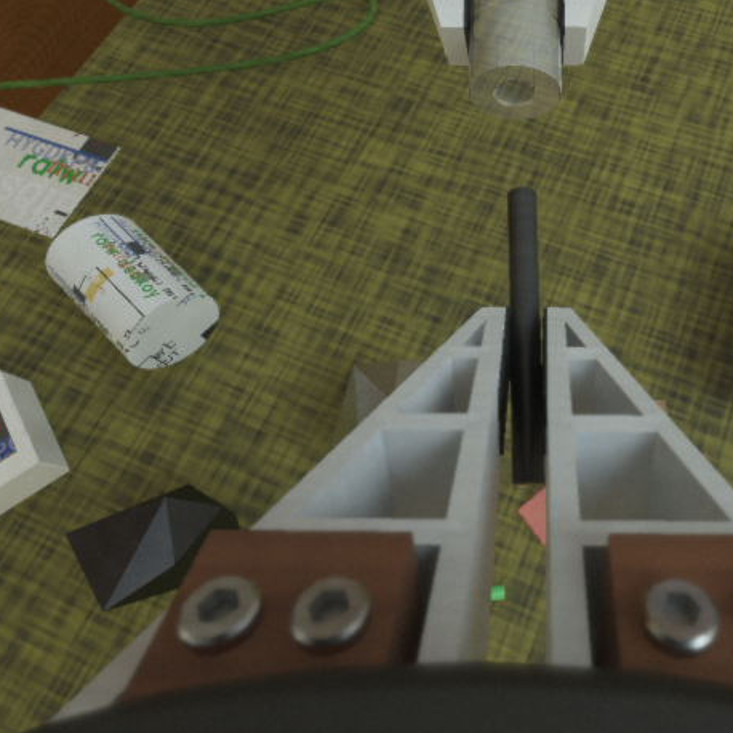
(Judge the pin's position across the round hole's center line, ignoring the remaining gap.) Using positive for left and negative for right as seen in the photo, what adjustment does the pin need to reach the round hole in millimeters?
+1.2 mm
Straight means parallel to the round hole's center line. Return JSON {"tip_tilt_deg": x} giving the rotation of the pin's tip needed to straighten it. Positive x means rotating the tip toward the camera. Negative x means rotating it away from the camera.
{"tip_tilt_deg": 3.0}
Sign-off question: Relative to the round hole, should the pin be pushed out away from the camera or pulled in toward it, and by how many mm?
In toward the camera, 1.5 mm
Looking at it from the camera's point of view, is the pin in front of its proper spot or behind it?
behind
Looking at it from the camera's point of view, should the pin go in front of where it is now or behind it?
front
